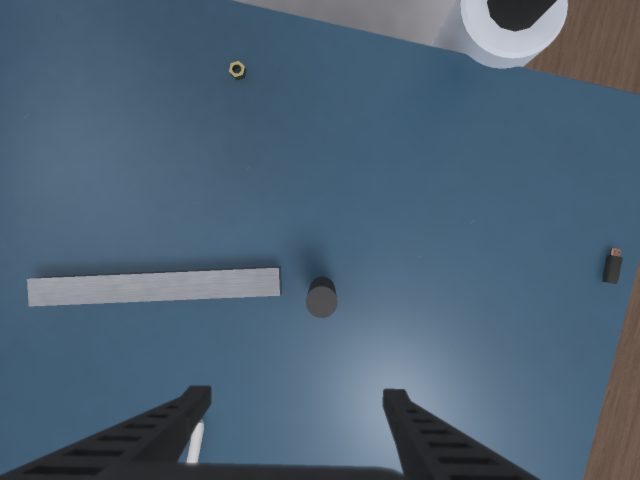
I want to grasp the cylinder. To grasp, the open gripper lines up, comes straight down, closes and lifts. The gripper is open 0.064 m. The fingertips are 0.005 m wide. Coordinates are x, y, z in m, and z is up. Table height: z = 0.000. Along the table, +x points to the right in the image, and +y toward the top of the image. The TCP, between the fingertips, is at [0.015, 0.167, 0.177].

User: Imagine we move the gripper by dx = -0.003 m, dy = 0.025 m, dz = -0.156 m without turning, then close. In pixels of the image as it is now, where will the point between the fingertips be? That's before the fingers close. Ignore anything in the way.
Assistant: [309, 276]

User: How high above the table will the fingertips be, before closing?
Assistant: 0.021 m

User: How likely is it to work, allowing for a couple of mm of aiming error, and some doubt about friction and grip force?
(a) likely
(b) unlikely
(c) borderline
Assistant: b
